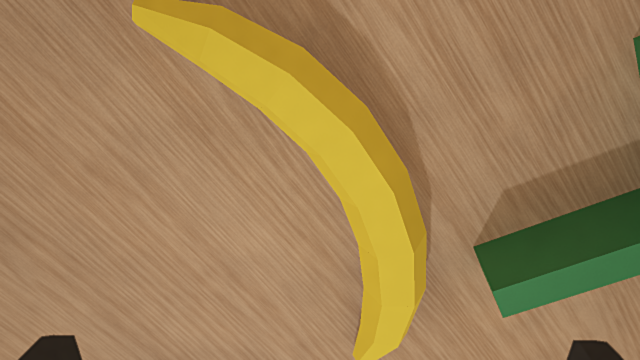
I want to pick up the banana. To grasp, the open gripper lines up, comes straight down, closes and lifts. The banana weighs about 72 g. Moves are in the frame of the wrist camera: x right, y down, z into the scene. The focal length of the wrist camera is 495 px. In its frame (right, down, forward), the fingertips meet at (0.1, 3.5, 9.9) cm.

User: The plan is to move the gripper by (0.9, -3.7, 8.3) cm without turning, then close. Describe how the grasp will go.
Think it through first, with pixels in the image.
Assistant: Open fingertips: (213, 173) and (479, 175)
Their height above the table: 1.4 cm
Way in: clear.
The fingers overlap it by 1.0 cm from their tips.
They meet a corner or a slope.
That's too steep for friction to hold.
Answer: It slips out of the fingers as they lift.

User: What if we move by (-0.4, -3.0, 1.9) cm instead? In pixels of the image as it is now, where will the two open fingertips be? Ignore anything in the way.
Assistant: (101, 199) and (511, 202)
